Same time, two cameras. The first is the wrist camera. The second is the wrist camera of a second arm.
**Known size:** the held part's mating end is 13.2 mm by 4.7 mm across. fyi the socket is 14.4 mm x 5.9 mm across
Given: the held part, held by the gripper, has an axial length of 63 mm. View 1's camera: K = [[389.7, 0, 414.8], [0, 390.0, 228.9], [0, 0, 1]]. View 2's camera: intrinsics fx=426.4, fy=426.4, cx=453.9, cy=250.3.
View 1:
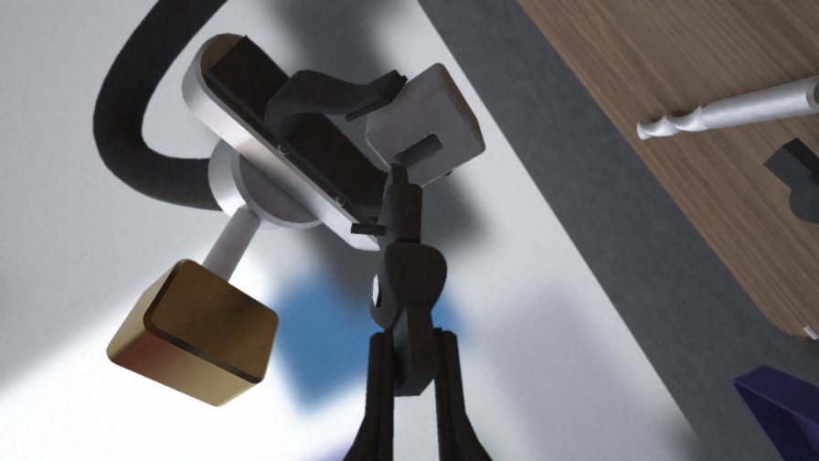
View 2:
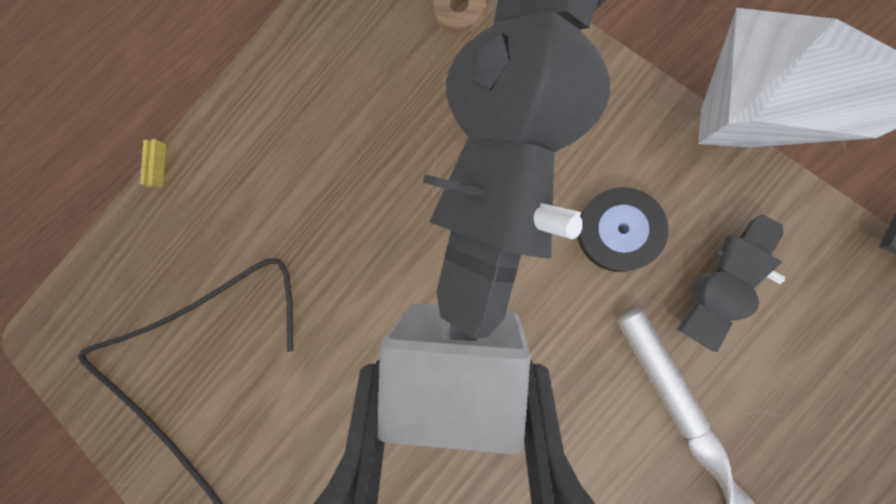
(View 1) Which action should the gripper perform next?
Swing the held part's back end 5 degrees left and 9 degrees toward the camera, pivoting on its tip. Twist it 42 degrees clockwise, as seen from its back end. Shift the held part 7.9 mm right and 6.0 mm toward the camera. Then slide it straight in.

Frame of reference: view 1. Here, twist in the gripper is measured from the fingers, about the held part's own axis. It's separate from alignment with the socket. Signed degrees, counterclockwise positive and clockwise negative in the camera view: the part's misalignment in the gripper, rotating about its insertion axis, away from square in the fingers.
-15°

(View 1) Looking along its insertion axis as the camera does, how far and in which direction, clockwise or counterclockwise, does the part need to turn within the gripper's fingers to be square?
It needs to turn 15° counterclockwise in the fingers.

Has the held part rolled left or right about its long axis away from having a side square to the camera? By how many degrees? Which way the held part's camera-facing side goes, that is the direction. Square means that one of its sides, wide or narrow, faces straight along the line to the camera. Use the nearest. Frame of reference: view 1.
right, 17 degrees
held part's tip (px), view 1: (393, 174)
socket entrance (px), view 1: (419, 152)
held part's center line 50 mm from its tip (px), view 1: (409, 325)
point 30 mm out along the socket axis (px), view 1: (422, 216)
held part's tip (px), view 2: (462, 327)
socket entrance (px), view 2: (462, 327)
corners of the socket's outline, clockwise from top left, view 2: (450, 316), (478, 318), (477, 340), (443, 337)
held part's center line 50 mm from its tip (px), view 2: (540, 19)
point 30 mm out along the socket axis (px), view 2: (471, 169)
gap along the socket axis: 3.0 mm
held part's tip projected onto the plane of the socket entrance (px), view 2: (462, 344)
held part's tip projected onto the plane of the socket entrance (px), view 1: (393, 169)
